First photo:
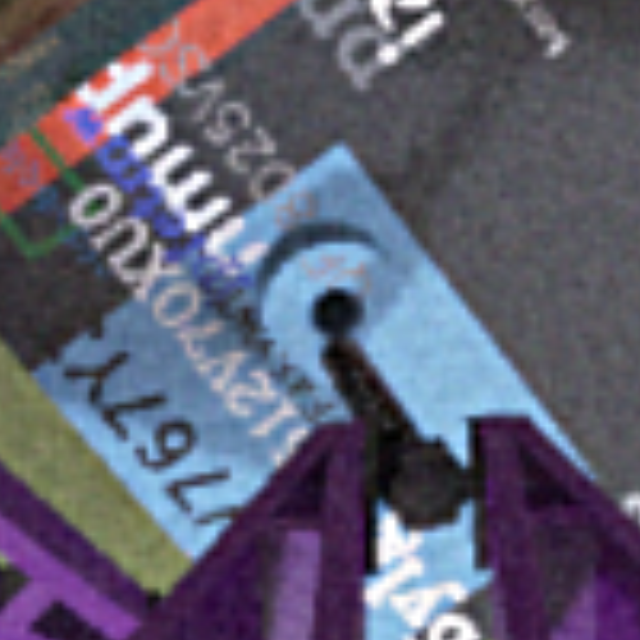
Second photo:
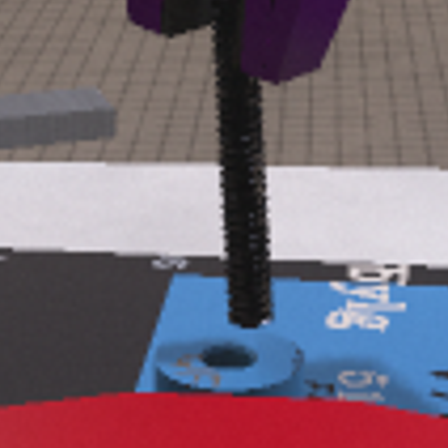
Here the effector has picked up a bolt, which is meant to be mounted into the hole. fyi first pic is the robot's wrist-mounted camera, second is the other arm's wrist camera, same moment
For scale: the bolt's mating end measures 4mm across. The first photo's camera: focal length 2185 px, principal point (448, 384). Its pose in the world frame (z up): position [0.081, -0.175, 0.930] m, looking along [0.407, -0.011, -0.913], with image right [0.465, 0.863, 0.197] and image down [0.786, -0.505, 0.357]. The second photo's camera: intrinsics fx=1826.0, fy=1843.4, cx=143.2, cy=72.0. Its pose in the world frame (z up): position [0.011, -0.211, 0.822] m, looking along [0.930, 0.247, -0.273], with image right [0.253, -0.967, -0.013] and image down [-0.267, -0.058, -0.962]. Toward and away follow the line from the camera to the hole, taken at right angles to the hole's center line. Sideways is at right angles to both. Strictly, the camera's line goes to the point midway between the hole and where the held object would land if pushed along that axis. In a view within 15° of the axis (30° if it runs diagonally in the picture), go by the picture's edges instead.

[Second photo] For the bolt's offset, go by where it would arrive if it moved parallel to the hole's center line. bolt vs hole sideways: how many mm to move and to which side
2 mm, left

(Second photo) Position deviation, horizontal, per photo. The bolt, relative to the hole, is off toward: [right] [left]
Right

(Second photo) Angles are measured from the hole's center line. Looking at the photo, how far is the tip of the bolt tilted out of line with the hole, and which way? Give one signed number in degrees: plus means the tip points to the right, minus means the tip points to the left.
3°

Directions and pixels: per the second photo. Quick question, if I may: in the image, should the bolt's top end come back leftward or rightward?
It should come back 3° rightward.

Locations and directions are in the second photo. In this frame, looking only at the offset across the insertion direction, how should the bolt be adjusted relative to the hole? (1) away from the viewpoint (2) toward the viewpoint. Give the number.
2

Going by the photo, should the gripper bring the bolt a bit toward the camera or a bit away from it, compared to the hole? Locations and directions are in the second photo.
A bit toward the camera, 2 mm.
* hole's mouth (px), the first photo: (336, 313)
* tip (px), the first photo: (341, 355)
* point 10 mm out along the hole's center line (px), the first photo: (354, 354)
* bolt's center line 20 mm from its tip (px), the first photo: (395, 439)
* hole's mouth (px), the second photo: (228, 357)
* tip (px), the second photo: (251, 319)
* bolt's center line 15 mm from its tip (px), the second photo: (241, 147)
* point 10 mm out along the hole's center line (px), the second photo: (228, 243)
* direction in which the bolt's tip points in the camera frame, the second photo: [0.07, 0.97, 0.25]
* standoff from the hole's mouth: 2 mm
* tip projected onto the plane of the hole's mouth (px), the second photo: (250, 345)
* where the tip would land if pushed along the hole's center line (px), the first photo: (336, 345)
